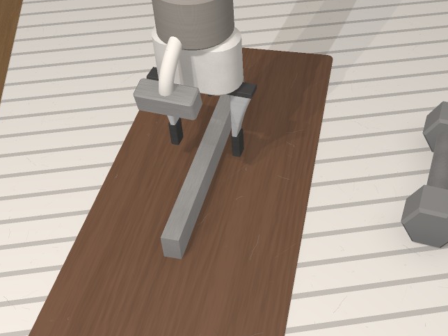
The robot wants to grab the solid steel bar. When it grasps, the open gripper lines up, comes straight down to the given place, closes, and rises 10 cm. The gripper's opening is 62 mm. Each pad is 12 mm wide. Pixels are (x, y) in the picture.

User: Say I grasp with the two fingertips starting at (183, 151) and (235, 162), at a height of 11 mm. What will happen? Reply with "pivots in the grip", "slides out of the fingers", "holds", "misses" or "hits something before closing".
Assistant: holds
